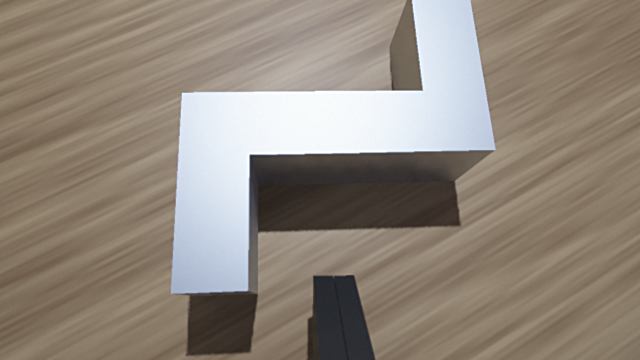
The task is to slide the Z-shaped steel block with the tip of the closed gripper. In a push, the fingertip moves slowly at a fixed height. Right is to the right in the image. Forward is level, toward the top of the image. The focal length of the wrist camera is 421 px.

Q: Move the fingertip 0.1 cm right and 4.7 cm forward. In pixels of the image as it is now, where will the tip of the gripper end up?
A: [333, 135]

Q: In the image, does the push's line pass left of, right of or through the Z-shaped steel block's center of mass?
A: Through it

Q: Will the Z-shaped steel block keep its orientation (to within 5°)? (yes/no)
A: yes
